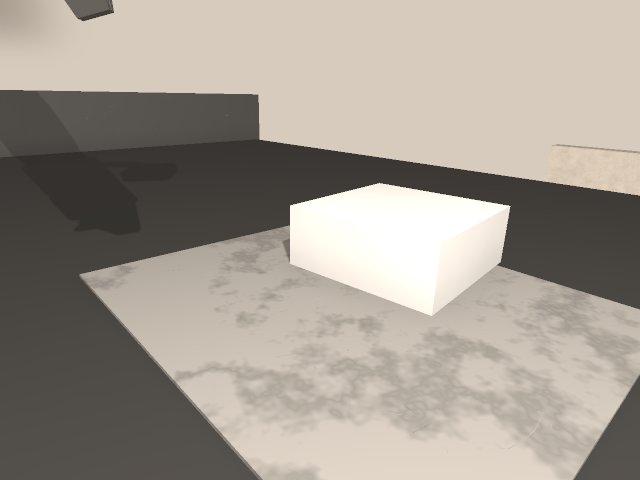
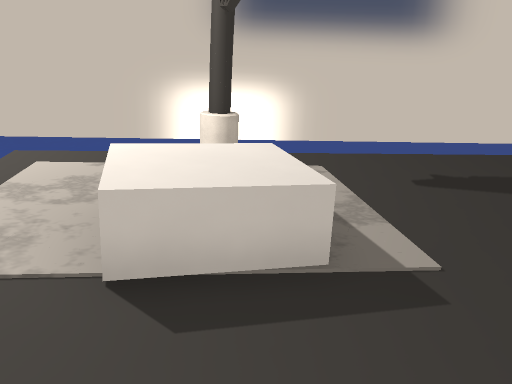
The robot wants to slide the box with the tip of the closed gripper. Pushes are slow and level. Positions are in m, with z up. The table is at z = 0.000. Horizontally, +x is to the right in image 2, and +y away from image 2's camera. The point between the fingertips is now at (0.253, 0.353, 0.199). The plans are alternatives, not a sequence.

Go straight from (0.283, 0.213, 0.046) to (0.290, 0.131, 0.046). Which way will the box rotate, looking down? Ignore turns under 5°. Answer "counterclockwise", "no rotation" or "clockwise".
clockwise

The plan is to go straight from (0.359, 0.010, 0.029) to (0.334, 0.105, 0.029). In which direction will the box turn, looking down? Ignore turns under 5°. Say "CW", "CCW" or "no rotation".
CCW

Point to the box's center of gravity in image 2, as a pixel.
(206, 196)

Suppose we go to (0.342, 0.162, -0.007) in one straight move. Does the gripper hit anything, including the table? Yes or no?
Yes

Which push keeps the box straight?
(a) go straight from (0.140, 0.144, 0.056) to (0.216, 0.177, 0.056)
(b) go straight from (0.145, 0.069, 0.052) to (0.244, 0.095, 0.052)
(b)
